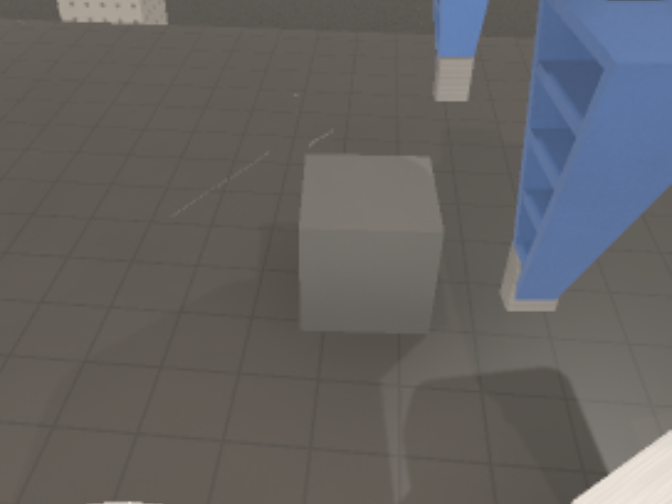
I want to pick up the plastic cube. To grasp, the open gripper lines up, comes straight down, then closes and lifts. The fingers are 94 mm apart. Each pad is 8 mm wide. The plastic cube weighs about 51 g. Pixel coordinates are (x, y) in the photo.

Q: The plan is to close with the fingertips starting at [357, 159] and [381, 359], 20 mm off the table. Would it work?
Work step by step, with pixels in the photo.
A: Way in: clear.
The fingers overlap it by 18 mm from their tips.
Width at the pads: 38 mm
Once gripped, the pads press on it head-on.
Weight: about 51 g
Center of mass: [365, 242], 0 mm horizontally from the middle of where it's gripped
The pads can hold that.
Answer: Yes
